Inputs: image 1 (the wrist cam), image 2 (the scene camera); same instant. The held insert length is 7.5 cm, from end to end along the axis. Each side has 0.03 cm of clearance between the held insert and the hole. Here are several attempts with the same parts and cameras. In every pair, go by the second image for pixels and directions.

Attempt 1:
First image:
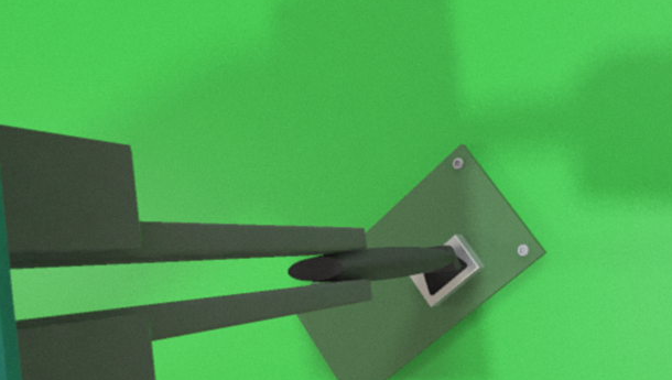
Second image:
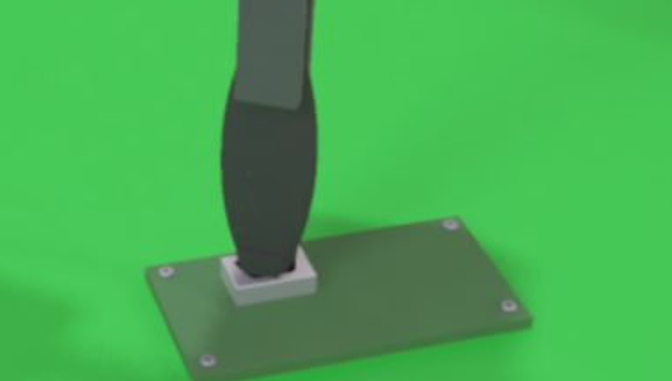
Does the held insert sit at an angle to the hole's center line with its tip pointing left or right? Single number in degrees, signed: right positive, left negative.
0.0
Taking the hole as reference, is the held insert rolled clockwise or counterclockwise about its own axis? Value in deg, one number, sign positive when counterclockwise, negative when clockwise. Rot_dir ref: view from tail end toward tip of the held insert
-31.8

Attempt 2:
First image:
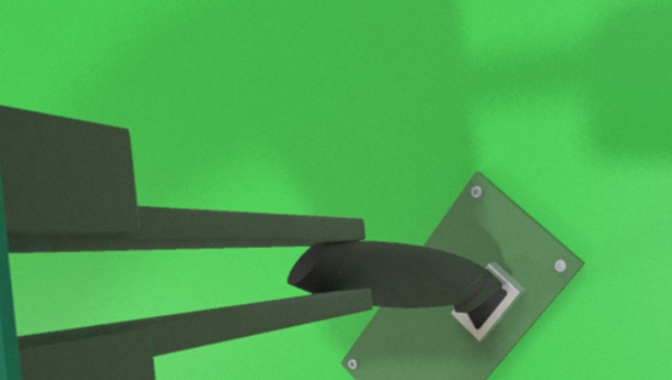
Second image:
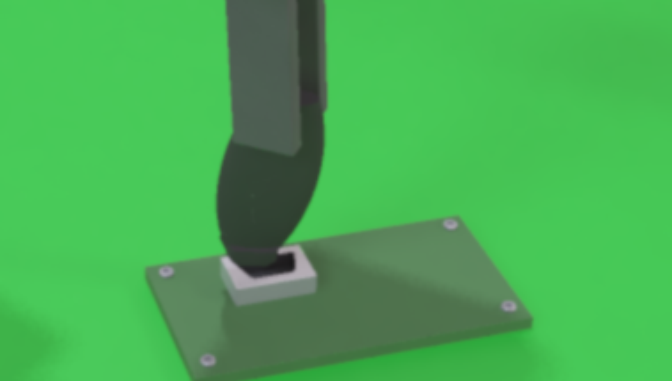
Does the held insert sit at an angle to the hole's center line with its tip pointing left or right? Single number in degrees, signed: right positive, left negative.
-6.3
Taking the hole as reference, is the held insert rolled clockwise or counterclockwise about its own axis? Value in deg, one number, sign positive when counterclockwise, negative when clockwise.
-13.6

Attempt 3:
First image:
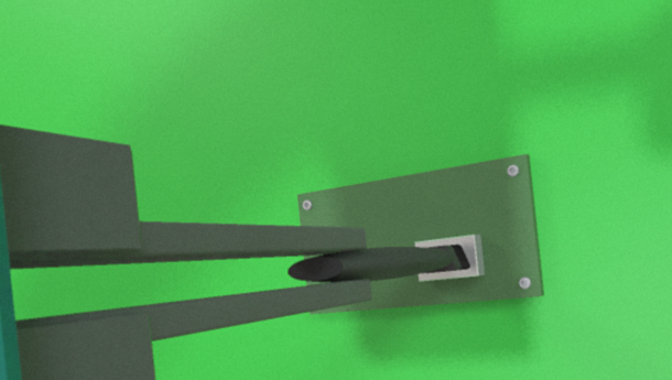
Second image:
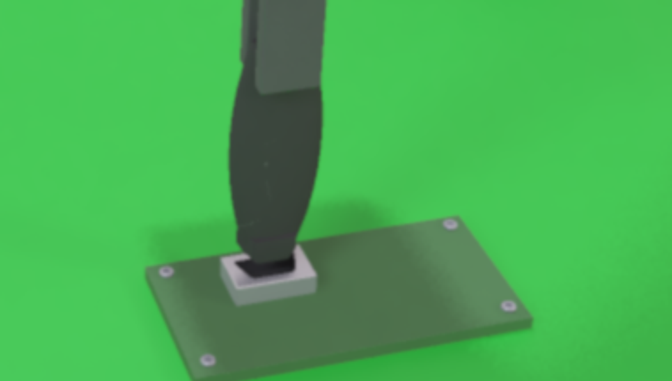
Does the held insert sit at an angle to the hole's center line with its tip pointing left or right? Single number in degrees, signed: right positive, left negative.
0.0
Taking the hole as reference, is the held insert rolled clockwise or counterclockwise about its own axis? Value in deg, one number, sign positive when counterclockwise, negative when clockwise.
0.0
